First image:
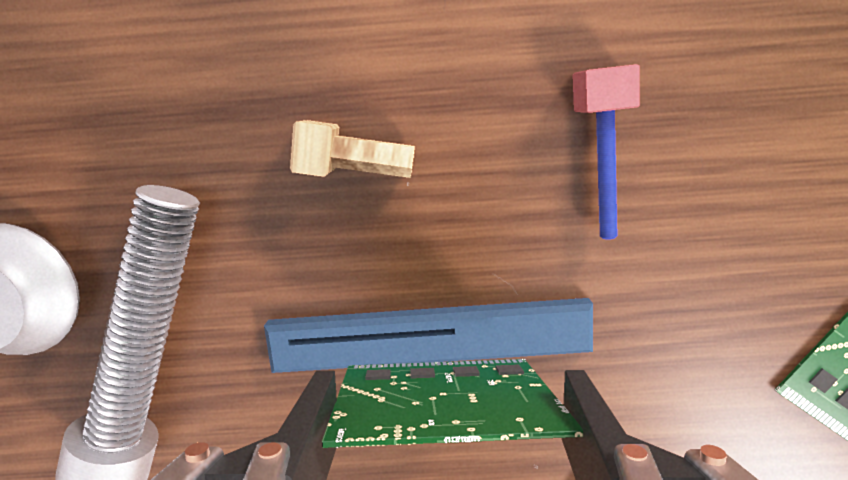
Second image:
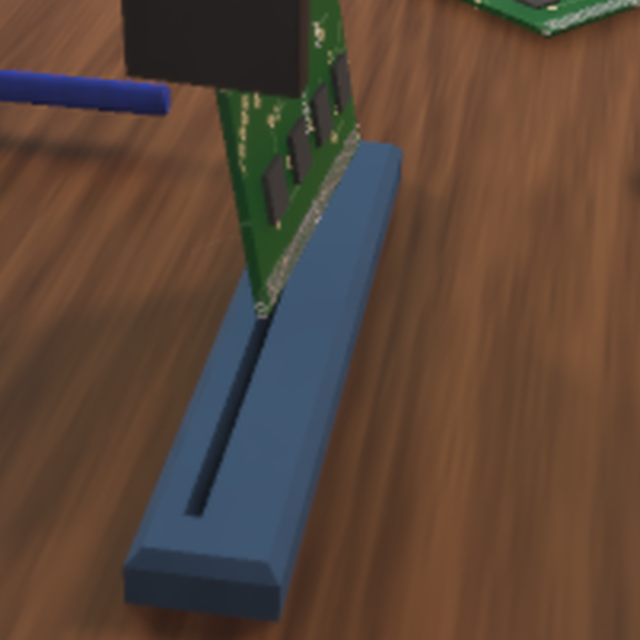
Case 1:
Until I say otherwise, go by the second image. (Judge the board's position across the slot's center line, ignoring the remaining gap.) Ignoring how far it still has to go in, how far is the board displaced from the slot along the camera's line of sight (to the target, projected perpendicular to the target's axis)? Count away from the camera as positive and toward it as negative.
+22 mm
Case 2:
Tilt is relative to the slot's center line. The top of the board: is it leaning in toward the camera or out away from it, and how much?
Out away from the camera, 6 degrees
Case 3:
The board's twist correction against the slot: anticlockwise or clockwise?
The twist correction is anticlockwise.
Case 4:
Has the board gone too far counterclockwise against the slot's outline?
No
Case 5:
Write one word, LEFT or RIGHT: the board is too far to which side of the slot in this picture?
RIGHT
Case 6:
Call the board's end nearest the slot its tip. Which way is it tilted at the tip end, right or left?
right
